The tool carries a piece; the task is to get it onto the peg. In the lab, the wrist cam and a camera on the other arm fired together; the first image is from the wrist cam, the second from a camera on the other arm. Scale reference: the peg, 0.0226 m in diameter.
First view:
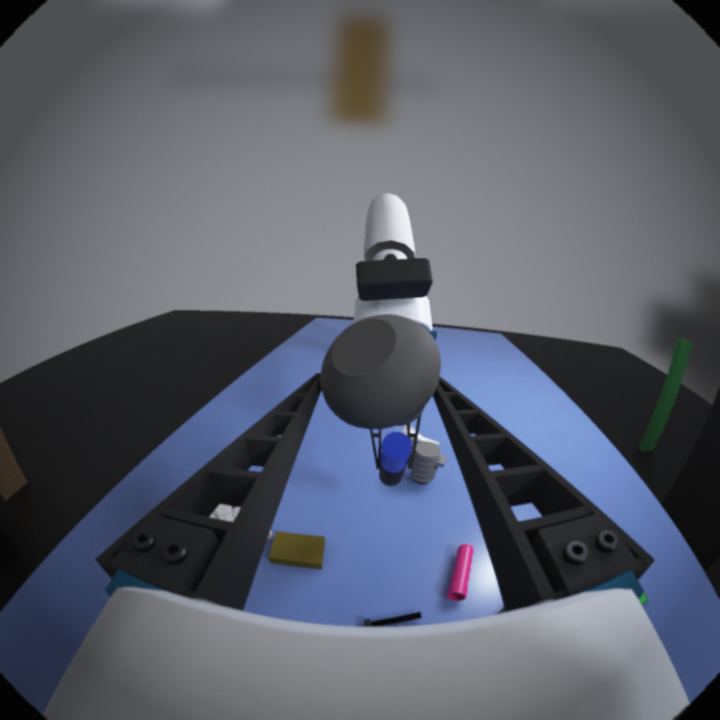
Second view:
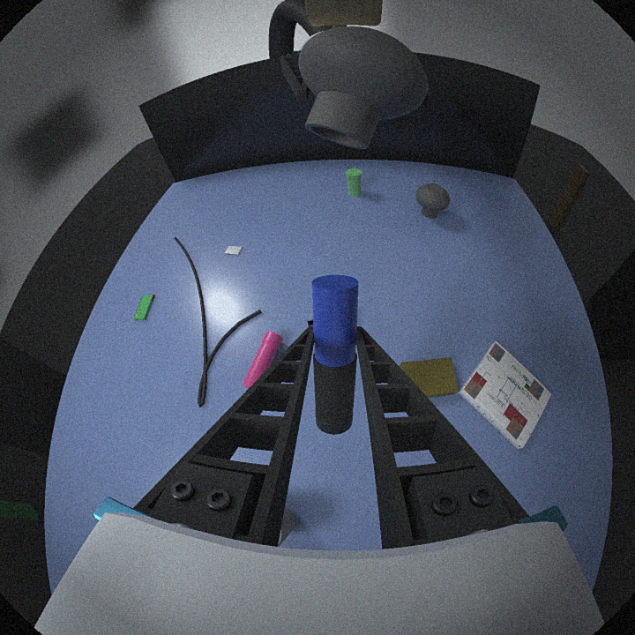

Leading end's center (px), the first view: (401, 402)
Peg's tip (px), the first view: (396, 445)
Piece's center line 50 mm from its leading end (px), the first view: (365, 349)
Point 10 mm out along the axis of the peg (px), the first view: (397, 441)
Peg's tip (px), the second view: (335, 281)
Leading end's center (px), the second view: (336, 136)
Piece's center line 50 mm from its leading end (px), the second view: (373, 50)
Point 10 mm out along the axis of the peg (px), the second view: (335, 261)
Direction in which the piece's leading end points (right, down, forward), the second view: [-0.34, 0.83, 0.45]
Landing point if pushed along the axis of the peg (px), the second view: (338, 282)
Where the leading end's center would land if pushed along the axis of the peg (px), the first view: (394, 443)
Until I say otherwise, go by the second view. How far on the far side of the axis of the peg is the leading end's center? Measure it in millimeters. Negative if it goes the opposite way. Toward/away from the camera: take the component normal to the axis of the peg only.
-1.7
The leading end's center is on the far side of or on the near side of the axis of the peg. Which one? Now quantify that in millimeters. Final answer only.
Near side, 1.7 mm
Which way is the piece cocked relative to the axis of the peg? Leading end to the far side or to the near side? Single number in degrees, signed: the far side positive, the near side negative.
1
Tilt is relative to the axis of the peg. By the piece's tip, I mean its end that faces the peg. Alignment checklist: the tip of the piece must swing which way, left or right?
right
